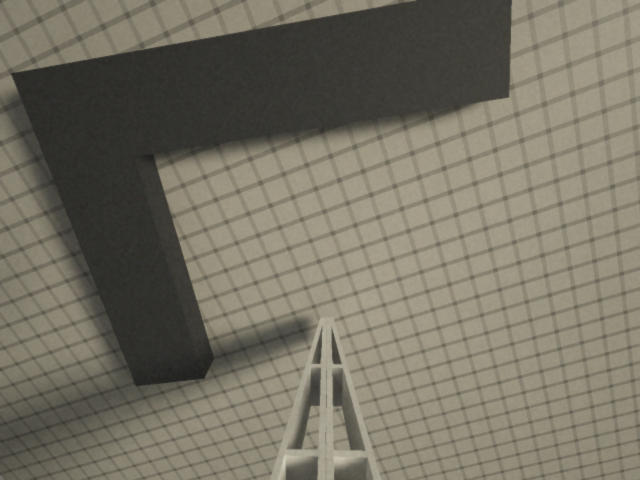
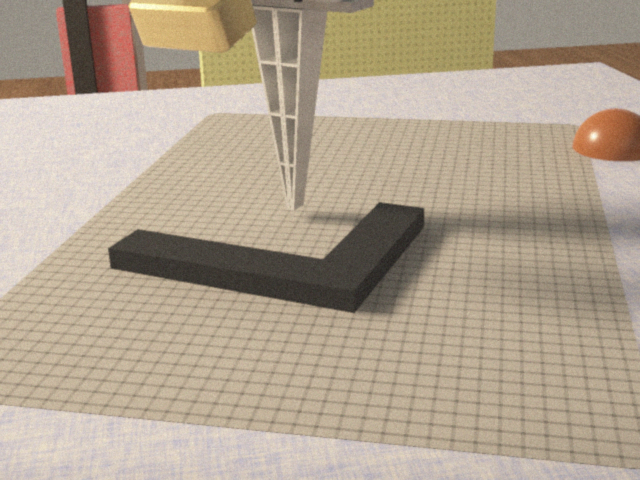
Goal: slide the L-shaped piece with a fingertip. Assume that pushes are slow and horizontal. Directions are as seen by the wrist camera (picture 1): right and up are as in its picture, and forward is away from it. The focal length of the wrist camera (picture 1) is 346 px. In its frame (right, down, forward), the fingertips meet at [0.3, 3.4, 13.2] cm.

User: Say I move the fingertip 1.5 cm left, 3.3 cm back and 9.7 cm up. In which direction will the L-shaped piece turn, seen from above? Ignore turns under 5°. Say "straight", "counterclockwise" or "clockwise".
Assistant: counterclockwise
